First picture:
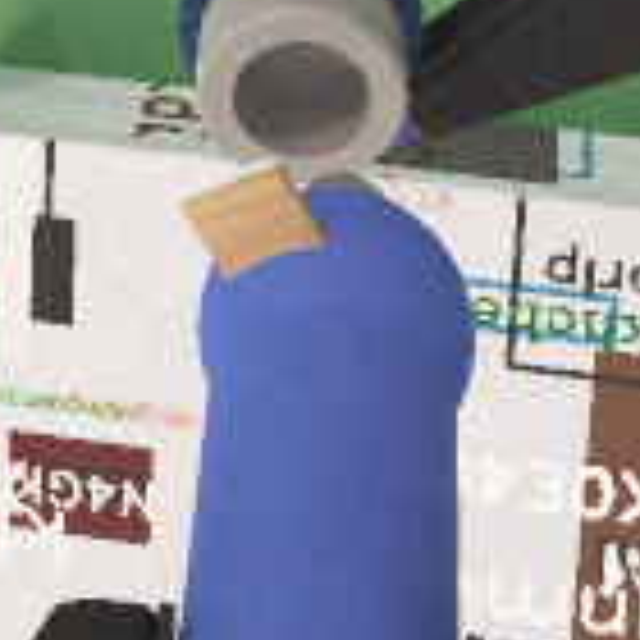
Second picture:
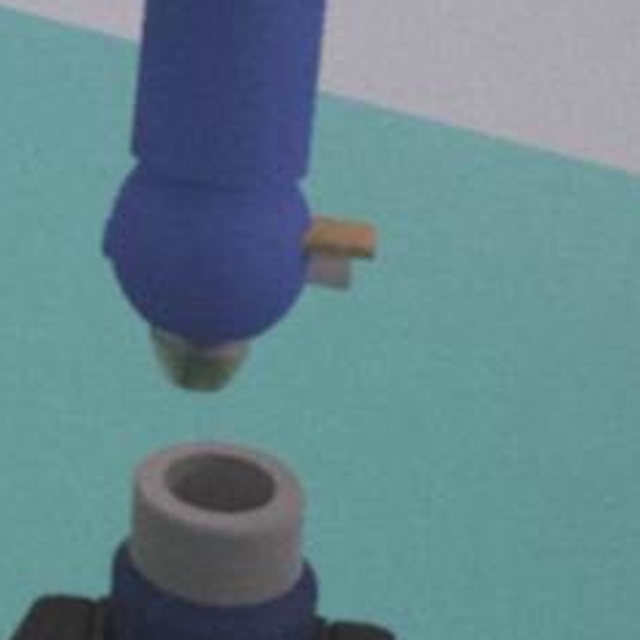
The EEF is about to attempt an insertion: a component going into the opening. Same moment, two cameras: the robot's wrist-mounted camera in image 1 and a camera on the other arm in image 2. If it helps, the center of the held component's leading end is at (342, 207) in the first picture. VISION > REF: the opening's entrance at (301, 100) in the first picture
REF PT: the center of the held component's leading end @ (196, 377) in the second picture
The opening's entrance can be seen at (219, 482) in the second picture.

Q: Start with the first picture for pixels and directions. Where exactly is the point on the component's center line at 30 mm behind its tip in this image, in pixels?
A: (323, 553)

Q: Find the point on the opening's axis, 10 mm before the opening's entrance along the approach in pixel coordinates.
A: (303, 192)

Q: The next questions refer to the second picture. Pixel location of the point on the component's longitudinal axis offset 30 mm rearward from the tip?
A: (232, 26)

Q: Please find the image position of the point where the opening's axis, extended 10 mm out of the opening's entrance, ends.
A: (226, 371)

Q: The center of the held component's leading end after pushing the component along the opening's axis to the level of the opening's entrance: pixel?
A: (189, 488)

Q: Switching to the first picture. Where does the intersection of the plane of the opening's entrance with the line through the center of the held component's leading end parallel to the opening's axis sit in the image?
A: (339, 115)

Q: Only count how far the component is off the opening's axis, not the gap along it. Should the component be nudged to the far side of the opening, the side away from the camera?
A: No

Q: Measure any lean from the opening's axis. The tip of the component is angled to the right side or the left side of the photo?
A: It is angled to the right side.

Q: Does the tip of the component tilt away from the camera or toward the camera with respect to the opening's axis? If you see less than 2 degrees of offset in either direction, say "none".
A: none

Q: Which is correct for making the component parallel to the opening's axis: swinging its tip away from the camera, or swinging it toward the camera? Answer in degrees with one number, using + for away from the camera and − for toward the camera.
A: -1

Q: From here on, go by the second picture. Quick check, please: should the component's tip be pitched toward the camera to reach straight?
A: No

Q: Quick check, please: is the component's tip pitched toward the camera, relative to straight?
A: Yes
